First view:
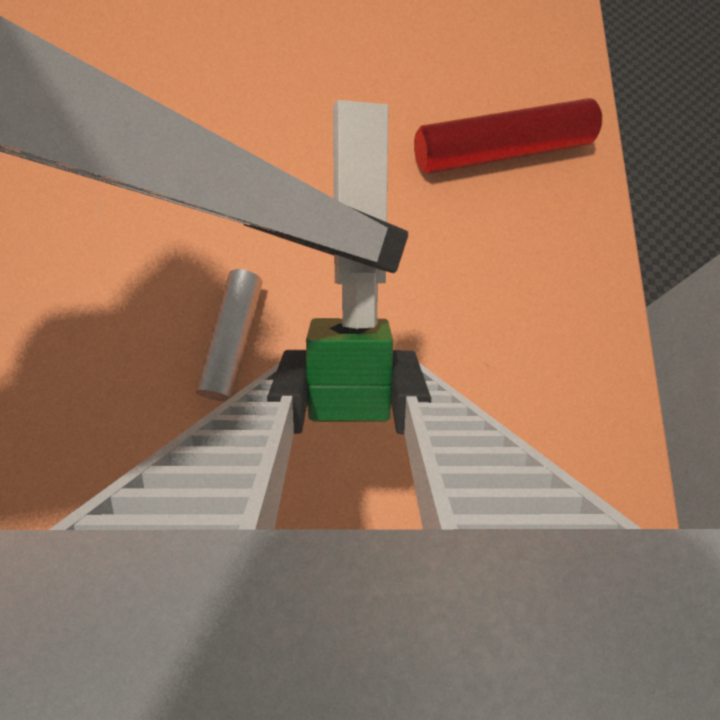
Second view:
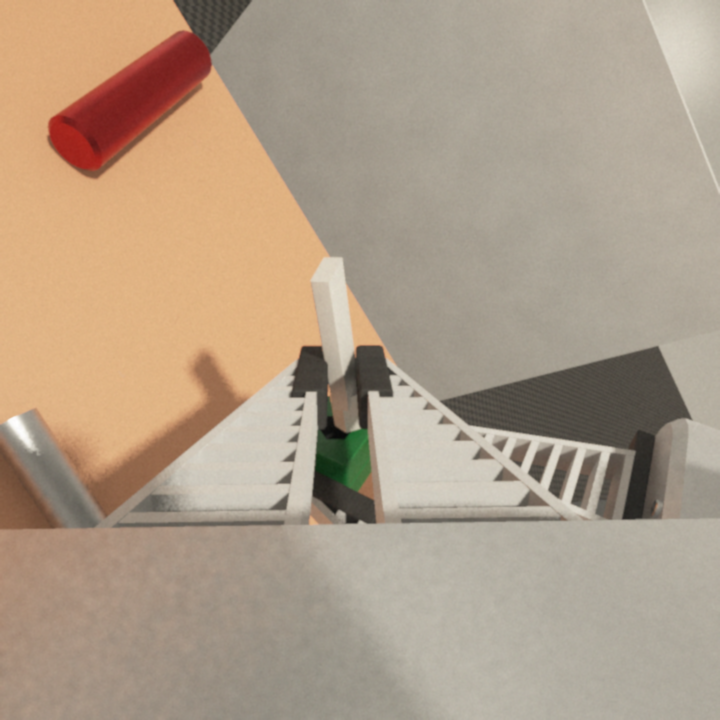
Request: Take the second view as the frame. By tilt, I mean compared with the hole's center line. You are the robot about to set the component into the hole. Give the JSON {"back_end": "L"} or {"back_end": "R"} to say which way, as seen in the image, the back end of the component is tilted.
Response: {"back_end": "L"}

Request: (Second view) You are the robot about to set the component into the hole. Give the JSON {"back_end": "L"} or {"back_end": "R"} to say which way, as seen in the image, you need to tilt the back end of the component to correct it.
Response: {"back_end": "R"}

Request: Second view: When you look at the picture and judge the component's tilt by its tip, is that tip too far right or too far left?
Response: The tip is too far right.

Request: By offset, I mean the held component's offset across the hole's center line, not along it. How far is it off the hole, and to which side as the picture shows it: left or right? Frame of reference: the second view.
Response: 4.5 mm to the right

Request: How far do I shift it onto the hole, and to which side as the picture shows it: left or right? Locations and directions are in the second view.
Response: 4.5 mm to the left

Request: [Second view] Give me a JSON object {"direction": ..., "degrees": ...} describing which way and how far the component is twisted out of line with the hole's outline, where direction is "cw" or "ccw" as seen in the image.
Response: {"direction": "ccw", "degrees": 17}

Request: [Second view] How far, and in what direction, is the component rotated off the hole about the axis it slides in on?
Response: 17 degrees counterclockwise

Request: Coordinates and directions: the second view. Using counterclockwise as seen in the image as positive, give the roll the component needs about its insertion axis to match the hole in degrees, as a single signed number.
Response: -17

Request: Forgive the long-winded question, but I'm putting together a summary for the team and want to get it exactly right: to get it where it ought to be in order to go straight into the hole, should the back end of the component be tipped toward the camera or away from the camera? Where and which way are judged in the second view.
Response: Toward

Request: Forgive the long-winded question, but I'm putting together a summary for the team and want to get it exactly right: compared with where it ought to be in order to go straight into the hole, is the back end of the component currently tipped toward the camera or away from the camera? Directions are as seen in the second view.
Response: Away

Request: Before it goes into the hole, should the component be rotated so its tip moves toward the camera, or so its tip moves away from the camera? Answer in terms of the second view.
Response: It should be rotated so its tip moves away from the camera.
